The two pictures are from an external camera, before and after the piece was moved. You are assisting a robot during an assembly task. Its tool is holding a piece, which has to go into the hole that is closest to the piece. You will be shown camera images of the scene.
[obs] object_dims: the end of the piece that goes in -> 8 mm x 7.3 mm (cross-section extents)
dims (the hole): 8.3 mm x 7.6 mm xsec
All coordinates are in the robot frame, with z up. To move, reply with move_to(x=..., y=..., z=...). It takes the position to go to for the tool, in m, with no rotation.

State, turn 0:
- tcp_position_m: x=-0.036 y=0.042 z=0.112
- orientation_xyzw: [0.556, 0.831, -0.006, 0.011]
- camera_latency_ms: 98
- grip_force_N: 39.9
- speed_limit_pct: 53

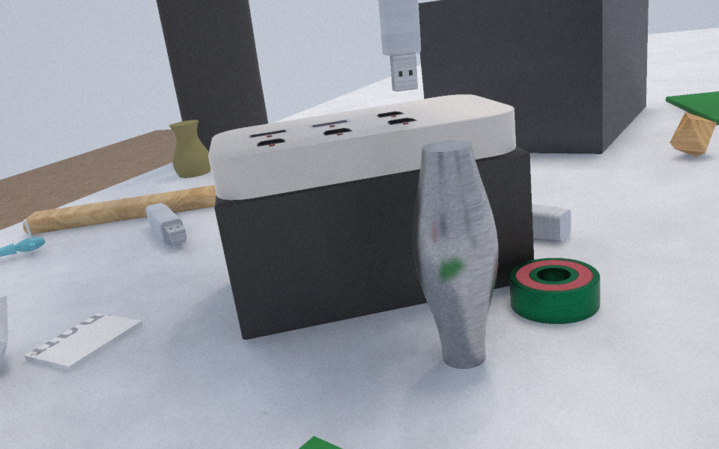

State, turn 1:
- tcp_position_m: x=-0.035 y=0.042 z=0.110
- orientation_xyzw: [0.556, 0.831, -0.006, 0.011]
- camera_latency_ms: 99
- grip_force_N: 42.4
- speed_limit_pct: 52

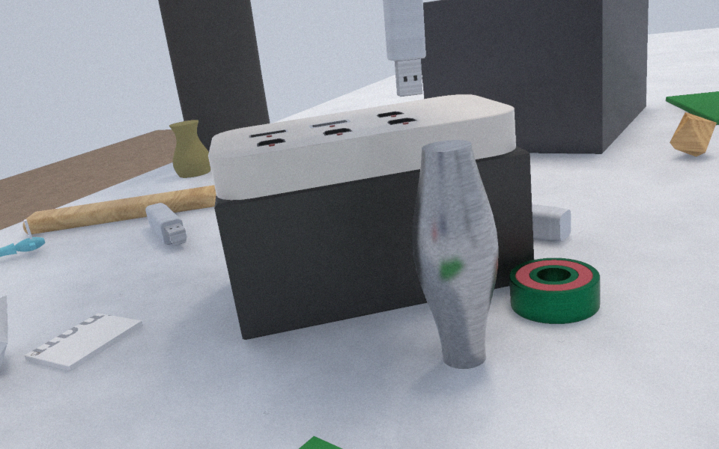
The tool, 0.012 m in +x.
move_to(x=-0.023, y=0.042, z=0.110)

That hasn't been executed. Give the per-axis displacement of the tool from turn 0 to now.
x=0.001 y=0.000 z=-0.002

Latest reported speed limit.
52%
